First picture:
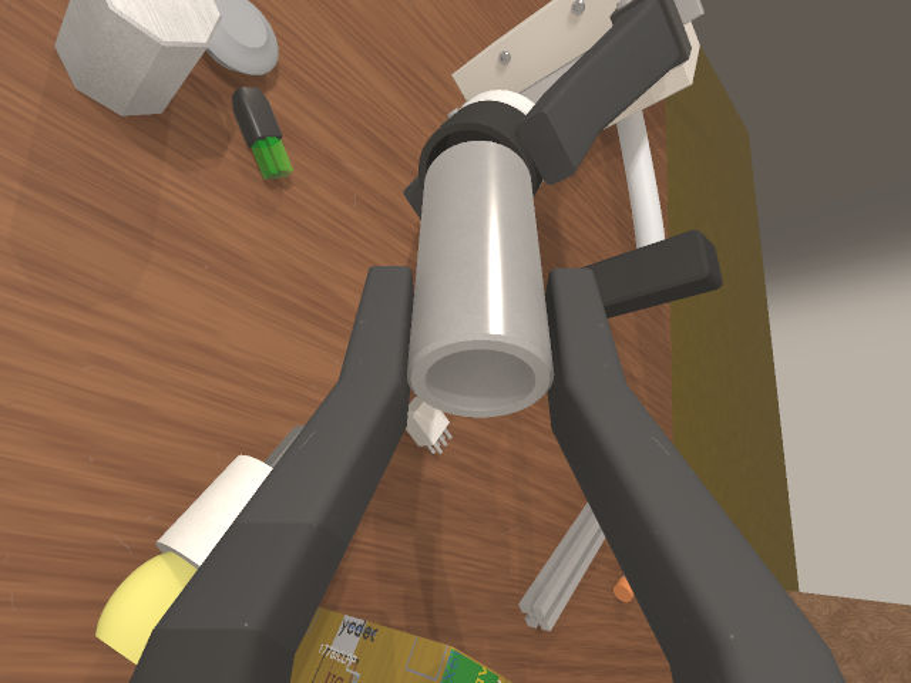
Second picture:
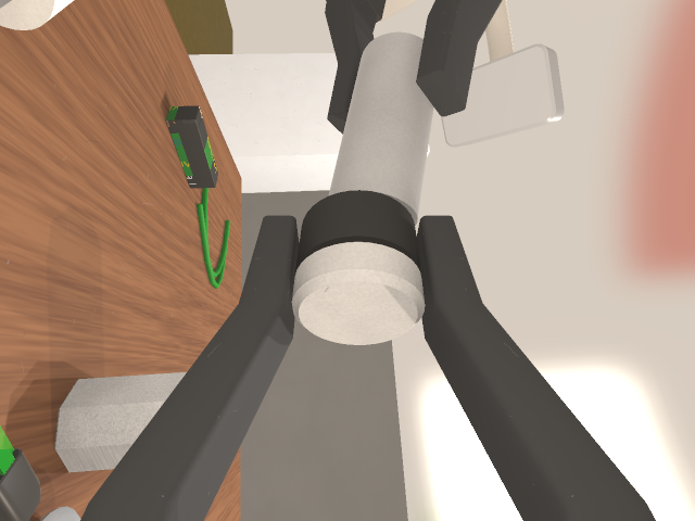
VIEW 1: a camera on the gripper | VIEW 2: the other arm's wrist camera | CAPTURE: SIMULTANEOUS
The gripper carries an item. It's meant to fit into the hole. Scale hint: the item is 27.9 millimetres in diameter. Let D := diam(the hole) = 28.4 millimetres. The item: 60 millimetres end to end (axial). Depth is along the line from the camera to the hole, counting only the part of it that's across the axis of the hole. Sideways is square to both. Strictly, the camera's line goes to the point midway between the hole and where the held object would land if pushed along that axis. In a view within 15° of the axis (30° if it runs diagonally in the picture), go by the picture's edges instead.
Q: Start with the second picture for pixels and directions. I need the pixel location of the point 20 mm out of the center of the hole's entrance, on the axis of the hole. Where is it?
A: (358, 188)
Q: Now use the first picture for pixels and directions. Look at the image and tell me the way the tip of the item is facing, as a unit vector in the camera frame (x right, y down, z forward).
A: [0.02, -0.78, 0.62]
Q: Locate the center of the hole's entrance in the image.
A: (473, 182)
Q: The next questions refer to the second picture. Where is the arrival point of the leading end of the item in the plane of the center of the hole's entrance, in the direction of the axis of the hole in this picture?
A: (371, 231)
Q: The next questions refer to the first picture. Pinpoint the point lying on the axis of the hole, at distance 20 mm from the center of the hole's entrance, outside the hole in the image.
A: (446, 216)
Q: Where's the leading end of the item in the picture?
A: (477, 189)
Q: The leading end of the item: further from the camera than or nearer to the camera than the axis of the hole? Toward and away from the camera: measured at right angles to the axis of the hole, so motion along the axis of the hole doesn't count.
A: nearer
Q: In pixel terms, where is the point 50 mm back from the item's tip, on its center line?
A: (479, 339)
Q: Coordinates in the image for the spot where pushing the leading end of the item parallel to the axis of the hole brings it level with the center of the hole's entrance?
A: (485, 178)
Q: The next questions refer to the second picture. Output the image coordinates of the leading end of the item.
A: (371, 214)
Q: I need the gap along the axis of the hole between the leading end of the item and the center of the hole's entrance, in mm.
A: 7.0 mm
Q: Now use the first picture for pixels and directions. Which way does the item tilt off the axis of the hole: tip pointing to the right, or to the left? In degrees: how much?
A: left, 22°
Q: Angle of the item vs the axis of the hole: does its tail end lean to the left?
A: no
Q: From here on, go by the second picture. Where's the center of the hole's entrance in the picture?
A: (358, 232)
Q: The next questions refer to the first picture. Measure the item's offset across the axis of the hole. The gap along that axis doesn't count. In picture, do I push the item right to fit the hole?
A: No
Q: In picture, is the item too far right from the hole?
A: Yes
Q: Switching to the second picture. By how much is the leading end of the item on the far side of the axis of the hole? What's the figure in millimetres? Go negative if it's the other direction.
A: -0.4
